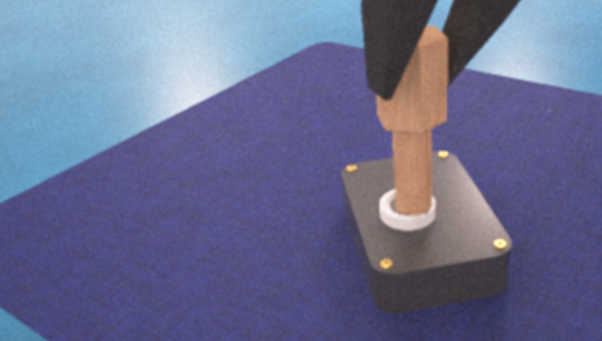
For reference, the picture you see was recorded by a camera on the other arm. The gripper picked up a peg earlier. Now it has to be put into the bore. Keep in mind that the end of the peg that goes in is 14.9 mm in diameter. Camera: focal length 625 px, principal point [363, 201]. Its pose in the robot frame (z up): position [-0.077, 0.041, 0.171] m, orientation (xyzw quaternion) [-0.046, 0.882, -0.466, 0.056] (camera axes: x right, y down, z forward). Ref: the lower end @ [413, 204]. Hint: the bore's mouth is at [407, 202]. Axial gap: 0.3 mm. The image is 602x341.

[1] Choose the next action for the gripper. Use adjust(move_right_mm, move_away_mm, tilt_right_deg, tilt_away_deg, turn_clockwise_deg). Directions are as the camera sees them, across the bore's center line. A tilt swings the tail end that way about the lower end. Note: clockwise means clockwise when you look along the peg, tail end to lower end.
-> adjust(-2.4, 2.3, 1, -1, 0)
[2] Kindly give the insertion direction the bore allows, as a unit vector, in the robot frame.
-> [0.00, 0.00, -1.00]
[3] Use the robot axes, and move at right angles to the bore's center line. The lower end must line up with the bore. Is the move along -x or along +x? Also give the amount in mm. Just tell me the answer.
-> 2.6 mm +x
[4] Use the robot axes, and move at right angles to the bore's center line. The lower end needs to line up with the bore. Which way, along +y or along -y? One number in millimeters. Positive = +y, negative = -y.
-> -2.1
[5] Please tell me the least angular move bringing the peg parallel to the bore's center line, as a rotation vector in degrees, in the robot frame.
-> [-1, -1, 0]
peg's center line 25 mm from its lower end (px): [412, 150]
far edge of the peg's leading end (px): [413, 194]
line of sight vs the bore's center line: 56 deg
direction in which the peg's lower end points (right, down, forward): [0.07, 0.83, 0.55]
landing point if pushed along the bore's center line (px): [413, 205]
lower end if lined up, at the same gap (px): [407, 201]
